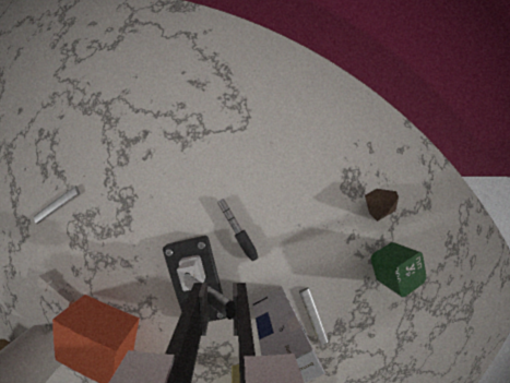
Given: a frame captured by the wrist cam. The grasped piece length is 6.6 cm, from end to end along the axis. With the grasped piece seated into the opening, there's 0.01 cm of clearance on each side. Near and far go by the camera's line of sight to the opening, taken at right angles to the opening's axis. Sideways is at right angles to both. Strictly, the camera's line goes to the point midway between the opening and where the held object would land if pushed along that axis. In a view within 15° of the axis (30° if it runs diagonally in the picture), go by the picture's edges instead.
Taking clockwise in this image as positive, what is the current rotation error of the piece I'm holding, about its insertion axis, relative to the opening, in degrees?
+12°

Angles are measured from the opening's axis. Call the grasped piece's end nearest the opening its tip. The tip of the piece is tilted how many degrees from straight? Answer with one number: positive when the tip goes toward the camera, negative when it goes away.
-20°

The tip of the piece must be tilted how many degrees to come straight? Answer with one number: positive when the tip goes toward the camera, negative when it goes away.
+20°

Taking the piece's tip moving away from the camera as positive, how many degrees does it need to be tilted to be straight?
-20°

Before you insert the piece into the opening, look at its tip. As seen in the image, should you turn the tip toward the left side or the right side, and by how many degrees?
The right side, 21 degrees

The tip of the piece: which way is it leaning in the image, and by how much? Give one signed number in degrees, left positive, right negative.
21°

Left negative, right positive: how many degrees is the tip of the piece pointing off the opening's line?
-21°
